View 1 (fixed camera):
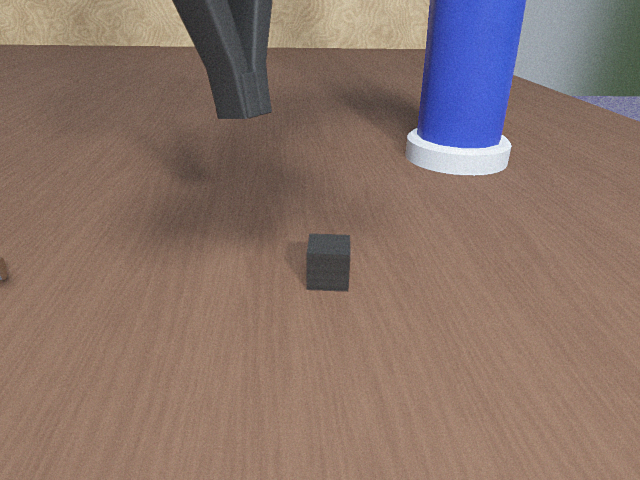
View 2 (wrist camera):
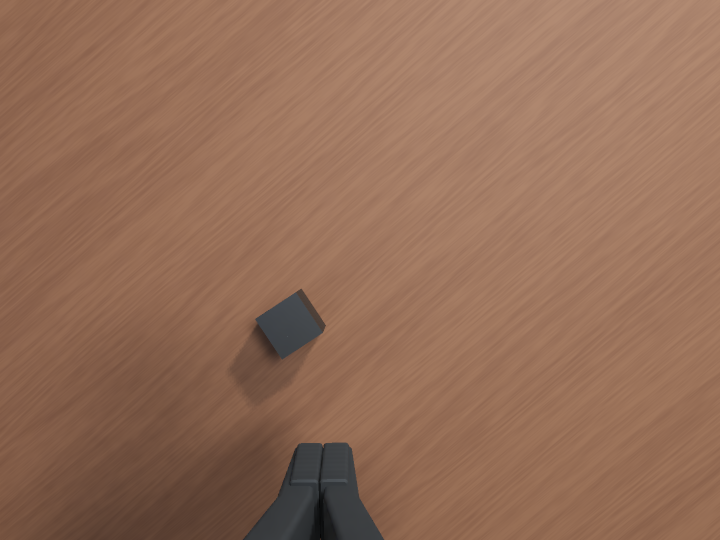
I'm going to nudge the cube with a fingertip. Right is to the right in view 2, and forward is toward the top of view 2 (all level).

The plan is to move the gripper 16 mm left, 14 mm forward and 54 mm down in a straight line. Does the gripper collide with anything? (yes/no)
no
